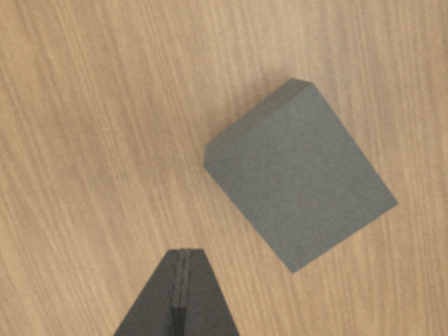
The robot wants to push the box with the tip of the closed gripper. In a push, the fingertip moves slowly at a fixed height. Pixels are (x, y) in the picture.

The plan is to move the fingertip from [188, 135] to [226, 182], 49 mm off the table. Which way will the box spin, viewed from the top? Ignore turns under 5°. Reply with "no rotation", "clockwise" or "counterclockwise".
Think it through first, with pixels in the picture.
In the picture, it goes mostly down.
The center of mass is at [292, 171]. Projected to the push's height, it's at [298, 180].
The push's line passes left of the center of mass.
Pushing down, left of the center of mass, turns it counterclockwise.
Answer: counterclockwise
